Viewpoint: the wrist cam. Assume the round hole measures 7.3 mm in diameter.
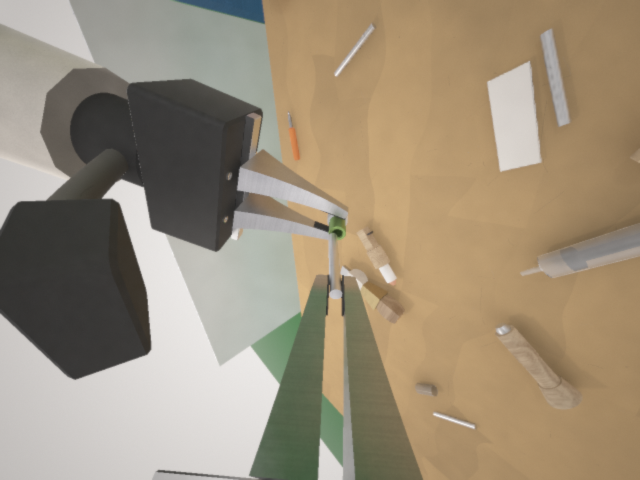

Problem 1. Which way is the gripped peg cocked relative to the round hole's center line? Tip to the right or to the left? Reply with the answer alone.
left
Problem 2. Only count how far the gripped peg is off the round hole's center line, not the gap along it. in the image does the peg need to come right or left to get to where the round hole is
right
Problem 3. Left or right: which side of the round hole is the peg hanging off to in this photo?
left
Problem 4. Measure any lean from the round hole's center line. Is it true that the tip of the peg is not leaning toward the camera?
Yes
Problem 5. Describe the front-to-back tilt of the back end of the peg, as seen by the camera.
Leaning toward the camera
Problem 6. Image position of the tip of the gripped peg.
[332, 236]
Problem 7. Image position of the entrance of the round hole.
[337, 233]
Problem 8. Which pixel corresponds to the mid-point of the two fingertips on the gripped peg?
[335, 278]
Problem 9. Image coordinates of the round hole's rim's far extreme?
[337, 237]
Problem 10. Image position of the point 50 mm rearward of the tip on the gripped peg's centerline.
[335, 283]
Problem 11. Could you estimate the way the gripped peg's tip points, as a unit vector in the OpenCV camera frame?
[0.02, -0.50, 0.87]
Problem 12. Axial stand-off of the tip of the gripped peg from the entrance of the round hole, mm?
1.9 mm
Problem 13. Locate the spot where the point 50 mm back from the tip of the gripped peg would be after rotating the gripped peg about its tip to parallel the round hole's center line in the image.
[331, 294]
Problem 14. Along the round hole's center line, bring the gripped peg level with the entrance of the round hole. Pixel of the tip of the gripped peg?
[332, 235]
